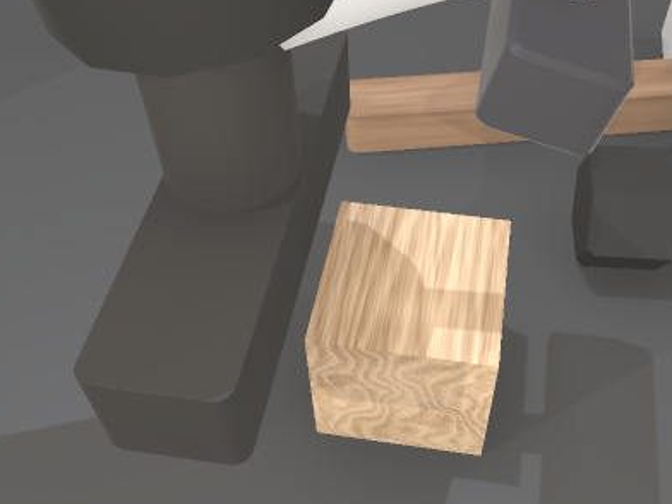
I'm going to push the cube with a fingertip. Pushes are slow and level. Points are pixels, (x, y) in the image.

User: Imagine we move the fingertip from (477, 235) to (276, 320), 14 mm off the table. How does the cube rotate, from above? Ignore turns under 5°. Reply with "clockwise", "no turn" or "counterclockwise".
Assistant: counterclockwise
